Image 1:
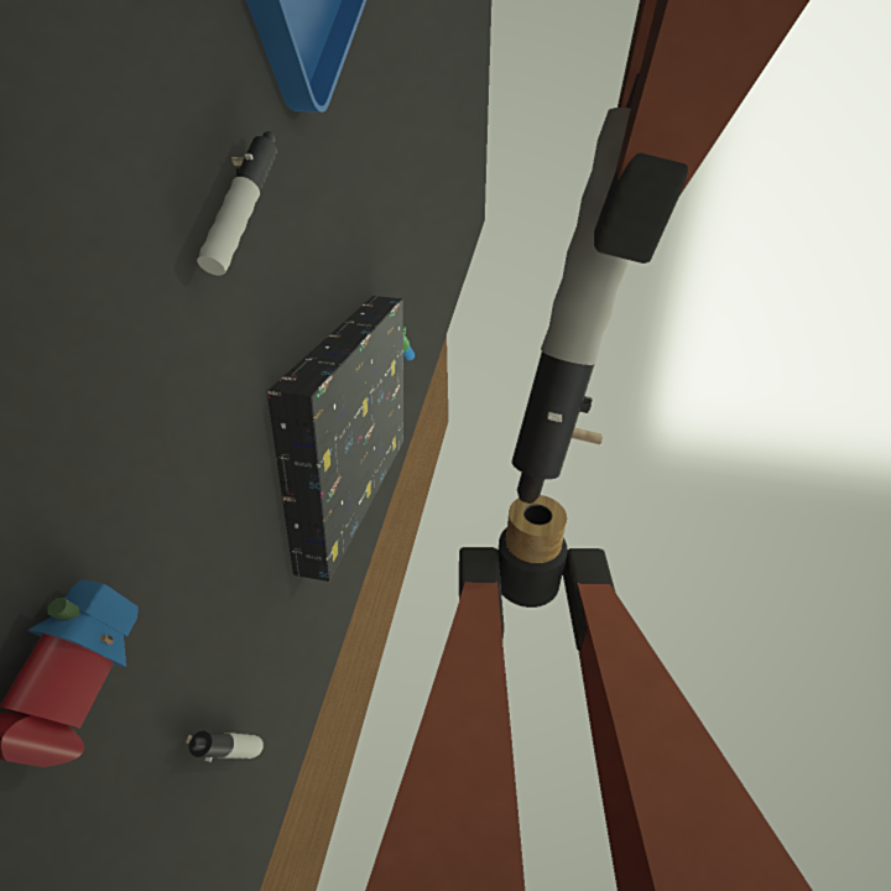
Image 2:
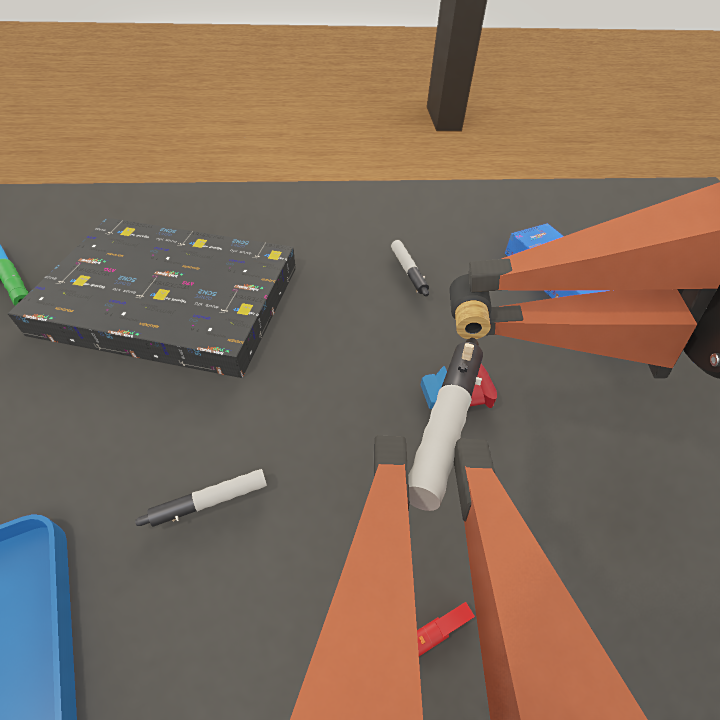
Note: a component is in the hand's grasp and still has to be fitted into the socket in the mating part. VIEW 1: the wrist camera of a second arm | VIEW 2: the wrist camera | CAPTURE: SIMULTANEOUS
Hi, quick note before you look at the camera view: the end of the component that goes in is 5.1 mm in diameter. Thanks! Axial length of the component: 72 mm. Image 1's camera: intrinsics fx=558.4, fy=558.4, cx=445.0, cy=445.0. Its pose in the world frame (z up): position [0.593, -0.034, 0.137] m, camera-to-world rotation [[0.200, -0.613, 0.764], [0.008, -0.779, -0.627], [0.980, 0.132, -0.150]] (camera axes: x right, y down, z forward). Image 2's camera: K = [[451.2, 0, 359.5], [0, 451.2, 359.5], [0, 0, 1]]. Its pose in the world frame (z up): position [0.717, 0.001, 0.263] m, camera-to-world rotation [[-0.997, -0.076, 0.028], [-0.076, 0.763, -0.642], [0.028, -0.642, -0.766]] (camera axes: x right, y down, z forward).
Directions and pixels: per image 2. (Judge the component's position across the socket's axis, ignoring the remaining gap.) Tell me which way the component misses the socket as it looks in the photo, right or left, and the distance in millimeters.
Left, 1 millimeter

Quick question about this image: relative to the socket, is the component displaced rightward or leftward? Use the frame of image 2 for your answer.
It's displaced leftward.

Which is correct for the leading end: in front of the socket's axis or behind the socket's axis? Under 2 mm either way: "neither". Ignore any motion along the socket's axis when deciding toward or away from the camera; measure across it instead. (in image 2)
Behind

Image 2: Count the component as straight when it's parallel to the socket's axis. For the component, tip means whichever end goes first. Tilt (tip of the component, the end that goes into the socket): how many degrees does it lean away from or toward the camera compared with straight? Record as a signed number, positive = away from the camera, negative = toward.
13°

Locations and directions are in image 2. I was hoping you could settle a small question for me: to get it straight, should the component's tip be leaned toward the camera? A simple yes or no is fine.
Yes

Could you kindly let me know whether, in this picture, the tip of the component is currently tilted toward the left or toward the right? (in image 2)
The tip is tilted toward the right.

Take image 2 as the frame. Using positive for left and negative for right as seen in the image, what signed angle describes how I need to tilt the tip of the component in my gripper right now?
14°
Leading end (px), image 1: [526, 499]
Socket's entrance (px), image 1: [537, 514]
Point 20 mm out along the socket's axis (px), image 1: [549, 442]
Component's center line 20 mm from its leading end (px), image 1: [551, 412]
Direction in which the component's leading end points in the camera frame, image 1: [-0.20, 0.90, 0.39]
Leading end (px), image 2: [472, 341]
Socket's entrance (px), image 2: [473, 328]
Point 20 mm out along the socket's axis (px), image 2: [478, 369]
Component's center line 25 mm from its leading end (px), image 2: [458, 383]
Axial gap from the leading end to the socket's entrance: 0.004 m
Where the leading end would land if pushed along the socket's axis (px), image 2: [471, 333]
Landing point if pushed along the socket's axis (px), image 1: [524, 512]

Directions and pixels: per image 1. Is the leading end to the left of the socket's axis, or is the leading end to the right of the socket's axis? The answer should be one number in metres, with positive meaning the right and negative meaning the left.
-0.003

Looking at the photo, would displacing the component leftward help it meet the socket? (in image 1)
No

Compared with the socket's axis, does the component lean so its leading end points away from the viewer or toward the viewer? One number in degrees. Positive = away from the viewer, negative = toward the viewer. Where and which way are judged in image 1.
-18

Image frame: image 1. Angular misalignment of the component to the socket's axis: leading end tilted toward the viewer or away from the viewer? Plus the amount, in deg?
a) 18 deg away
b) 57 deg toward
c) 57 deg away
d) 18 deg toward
d

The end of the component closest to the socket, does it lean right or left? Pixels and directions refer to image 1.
It leans left.
